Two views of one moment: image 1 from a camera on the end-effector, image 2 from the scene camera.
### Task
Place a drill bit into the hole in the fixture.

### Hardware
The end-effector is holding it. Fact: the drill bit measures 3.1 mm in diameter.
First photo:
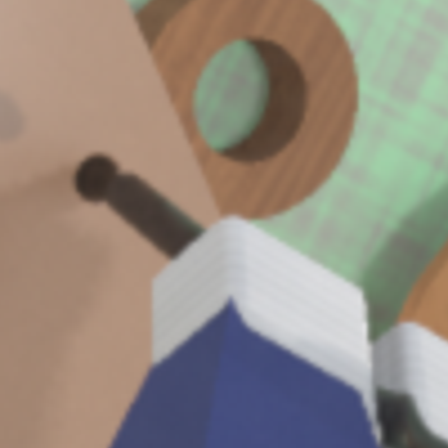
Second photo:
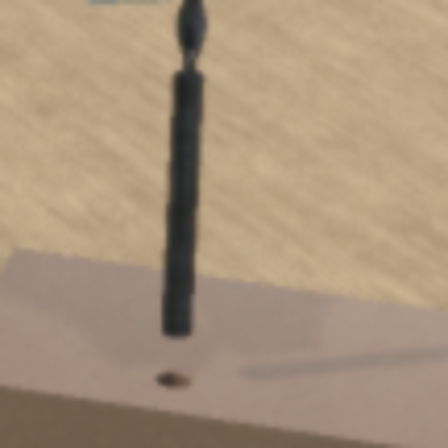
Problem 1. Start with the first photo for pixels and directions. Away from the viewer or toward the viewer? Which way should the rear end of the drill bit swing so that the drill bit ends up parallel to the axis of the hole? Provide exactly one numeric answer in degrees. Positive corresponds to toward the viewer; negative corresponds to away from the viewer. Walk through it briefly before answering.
Leading end at (124, 192)
30 mm back along its center line: (290, 330)
If it were straight, that would be at (328, 274)
The difference has a component of 11.4 px toward the viewer
At about 14.87 px/mm, that's 11.4 / 14.87 = 0.8 mm
Its rear end leans asin(0.8 / 30) = 2° that way, so its leading end points away from the viewer
Final answer: -2

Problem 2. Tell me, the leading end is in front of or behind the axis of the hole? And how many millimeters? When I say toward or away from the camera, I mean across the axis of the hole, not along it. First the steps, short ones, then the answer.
The first photo: leading end at (124, 192), hole at (98, 179)
The second photo: leading end at (176, 334), hole at (173, 380)
Let g be the gap along the axis, d the offset away from the first photo's camera, and s the offset downward in the first photo
s ≈ 0.2 mm
In the first photo it looks 2.1 mm out along the axis: 0.41 g + 0.91 d = 2.1
In the second photo it looks 4.5 mm out along the axis: 0.91 g - 0.23 d + 0.34 s = 4.5
Solving: g = 4.9 mm, d = 0.1 mm
Final answer: behind, 0.1 mm
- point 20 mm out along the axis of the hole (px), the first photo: (217, 226)
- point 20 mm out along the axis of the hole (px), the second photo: (192, 194)
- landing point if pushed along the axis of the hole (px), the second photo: (171, 379)
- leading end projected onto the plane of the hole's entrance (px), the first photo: (98, 182)

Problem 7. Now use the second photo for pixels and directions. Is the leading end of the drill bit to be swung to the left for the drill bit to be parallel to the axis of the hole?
yes
